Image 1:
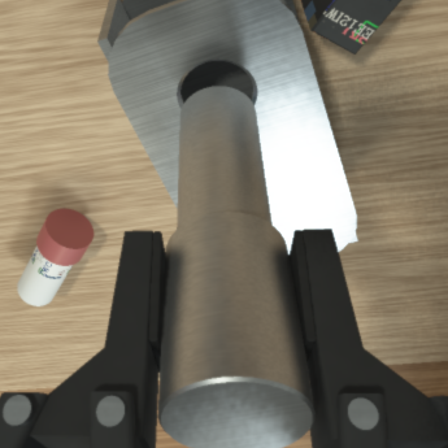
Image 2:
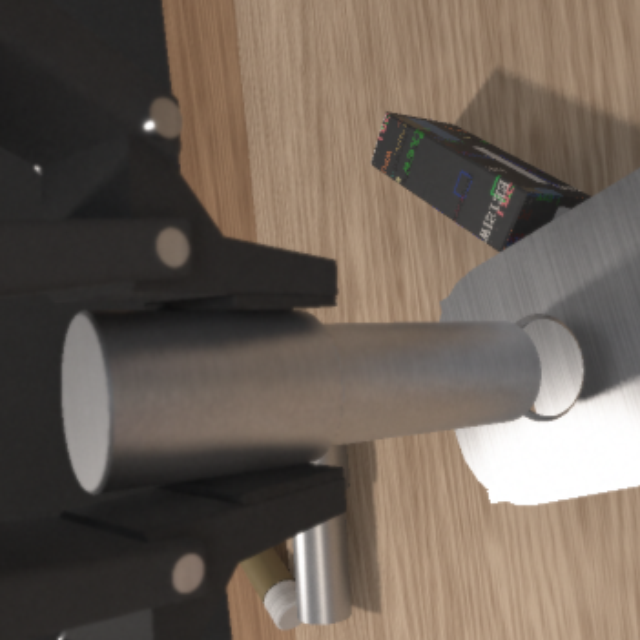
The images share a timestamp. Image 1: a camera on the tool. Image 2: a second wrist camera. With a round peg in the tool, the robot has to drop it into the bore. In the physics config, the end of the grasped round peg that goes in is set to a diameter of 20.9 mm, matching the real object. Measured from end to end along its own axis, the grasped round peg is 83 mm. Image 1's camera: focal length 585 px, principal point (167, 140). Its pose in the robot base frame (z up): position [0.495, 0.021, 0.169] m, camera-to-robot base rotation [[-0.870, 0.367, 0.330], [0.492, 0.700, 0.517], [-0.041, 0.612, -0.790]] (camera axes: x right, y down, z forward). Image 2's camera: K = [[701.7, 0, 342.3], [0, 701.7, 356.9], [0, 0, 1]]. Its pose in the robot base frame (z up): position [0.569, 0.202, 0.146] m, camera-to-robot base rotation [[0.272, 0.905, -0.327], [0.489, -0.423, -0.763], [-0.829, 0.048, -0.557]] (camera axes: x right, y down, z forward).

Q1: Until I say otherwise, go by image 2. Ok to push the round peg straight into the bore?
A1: Yes. It's lined up and straight, so push it straight in.
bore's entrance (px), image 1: (217, 94)
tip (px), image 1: (218, 118)
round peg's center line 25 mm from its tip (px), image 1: (221, 179)
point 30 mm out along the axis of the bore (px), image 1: (220, 161)
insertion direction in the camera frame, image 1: [0.04, -0.61, 0.79]
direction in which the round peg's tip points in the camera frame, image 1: [0.03, -0.62, 0.78]
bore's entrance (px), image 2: (538, 368)
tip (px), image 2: (500, 371)
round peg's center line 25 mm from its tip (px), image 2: (407, 378)
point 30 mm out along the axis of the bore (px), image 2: (432, 376)
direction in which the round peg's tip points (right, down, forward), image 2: [0.82, -0.04, 0.57]
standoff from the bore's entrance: 12 mm
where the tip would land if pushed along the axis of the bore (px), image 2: (538, 368)
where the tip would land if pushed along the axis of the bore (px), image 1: (216, 94)
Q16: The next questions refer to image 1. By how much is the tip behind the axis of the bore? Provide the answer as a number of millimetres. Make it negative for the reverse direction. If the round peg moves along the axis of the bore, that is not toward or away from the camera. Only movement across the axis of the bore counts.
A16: 0
